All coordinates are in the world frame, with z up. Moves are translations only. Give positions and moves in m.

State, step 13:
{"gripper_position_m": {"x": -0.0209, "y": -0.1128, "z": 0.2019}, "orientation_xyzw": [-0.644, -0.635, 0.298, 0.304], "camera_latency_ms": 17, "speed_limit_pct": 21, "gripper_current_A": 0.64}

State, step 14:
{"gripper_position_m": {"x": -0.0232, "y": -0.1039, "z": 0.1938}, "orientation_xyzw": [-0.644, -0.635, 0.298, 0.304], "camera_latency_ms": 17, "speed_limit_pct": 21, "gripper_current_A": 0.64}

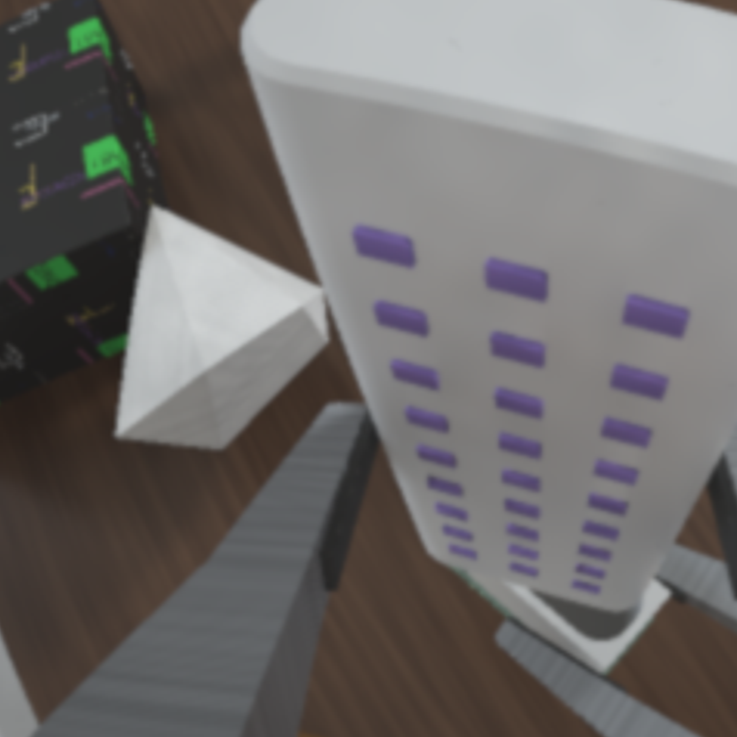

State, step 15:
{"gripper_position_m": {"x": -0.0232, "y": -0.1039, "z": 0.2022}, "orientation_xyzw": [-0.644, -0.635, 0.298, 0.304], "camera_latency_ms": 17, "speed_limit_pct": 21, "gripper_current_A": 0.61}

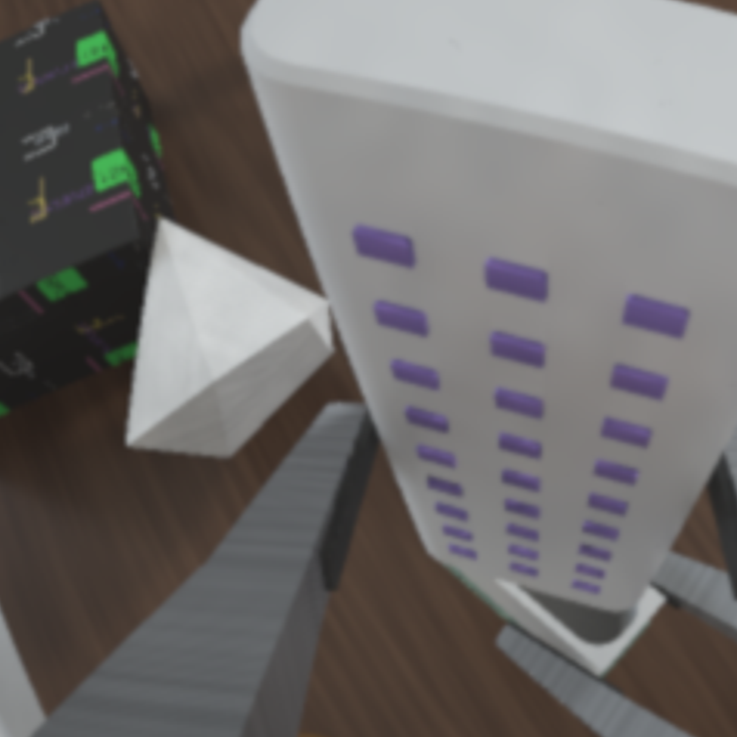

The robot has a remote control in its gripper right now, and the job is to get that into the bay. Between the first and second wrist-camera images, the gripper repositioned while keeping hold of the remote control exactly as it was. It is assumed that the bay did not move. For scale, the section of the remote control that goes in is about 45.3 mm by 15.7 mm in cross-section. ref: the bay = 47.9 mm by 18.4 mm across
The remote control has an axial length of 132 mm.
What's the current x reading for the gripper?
-0.0232 m

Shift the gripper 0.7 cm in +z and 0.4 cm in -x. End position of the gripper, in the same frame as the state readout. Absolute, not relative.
{"x": -0.0272, "y": -0.1039, "z": 0.2092}
